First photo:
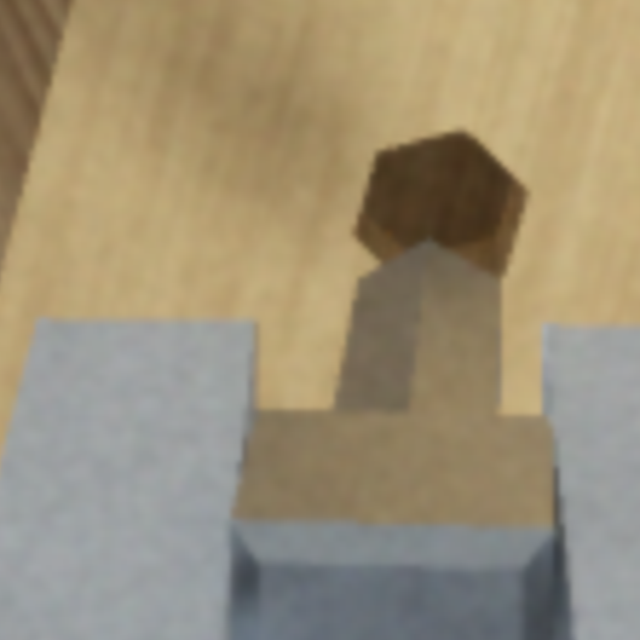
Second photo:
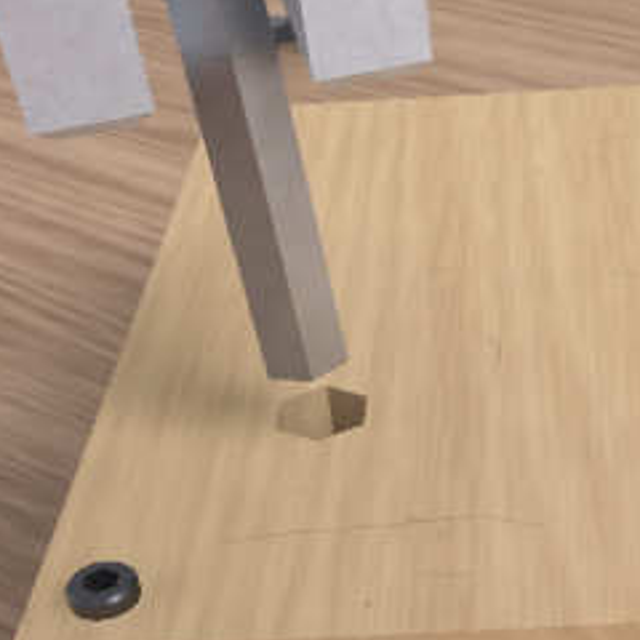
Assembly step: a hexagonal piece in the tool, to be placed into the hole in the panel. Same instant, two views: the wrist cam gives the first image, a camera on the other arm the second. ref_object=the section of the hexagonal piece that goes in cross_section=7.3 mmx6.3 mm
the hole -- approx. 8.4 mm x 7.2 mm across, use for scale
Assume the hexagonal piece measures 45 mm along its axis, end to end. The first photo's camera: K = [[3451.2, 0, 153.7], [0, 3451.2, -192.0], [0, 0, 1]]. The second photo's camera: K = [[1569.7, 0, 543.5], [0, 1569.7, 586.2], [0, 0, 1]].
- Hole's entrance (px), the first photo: (440, 214)
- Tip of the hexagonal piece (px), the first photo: (429, 318)
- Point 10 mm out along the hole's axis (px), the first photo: (450, 273)
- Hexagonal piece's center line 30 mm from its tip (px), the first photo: (406, 538)
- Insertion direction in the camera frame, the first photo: [0.04, -0.14, 0.99]
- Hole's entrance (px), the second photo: (321, 412)
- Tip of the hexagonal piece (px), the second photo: (305, 360)
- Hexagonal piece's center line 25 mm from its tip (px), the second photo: (225, 44)
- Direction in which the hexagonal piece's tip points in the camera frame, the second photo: [0.12, 0.77, 0.63]
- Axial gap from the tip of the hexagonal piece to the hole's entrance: 6.8 mm
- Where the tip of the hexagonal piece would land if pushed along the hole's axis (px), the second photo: (318, 433)
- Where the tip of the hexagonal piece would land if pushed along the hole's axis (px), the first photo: (423, 275)

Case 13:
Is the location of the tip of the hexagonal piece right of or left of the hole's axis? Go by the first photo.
Left

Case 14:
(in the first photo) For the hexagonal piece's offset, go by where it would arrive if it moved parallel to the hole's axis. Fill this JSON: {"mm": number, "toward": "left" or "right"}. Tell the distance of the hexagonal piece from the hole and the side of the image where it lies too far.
{"mm": 1.2, "toward": "left"}

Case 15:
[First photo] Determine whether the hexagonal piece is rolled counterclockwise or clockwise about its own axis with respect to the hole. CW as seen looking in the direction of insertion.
Counterclockwise

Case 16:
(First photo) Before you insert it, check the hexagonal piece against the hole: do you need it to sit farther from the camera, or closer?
Closer

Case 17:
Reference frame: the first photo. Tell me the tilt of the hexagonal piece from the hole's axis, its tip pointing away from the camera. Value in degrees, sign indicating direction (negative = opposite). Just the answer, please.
2
